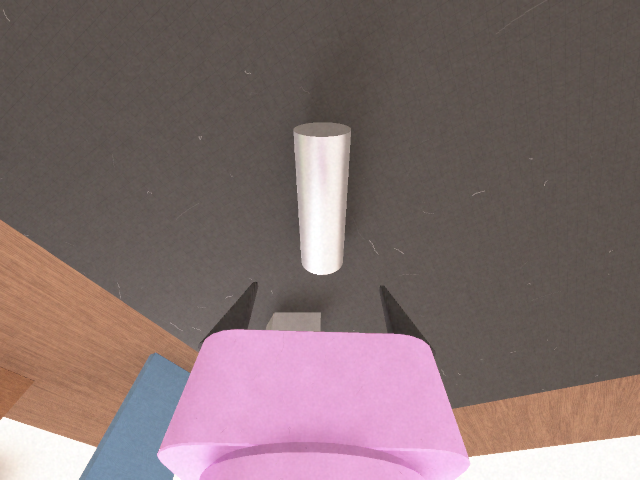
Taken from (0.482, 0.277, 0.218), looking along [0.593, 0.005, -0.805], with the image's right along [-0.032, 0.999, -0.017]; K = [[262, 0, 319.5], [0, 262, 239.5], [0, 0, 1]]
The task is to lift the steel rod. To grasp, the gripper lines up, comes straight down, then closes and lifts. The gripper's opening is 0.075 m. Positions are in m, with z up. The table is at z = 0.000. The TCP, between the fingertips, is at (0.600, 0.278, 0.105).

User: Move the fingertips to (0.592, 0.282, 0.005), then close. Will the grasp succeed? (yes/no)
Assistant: yes

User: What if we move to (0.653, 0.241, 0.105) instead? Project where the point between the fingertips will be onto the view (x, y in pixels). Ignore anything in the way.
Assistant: (266, 334)

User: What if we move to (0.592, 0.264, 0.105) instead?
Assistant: (295, 275)

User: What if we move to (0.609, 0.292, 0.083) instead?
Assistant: (338, 272)
